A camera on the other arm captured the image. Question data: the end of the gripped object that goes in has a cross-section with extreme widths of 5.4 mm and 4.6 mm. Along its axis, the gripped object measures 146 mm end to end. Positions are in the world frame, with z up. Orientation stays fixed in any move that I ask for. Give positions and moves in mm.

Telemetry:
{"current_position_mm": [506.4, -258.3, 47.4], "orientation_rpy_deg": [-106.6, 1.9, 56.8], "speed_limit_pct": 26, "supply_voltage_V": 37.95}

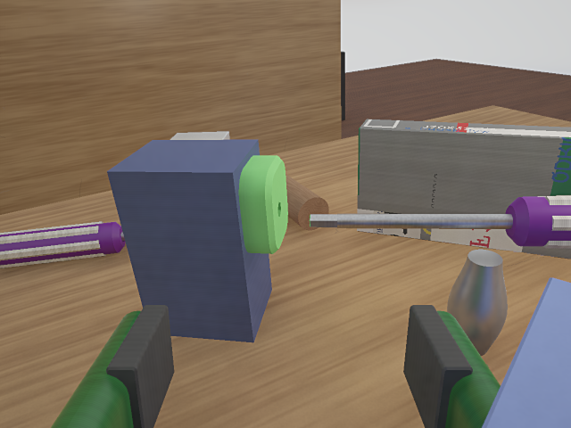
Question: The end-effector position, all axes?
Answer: [506.4, -258.3, 47.4]
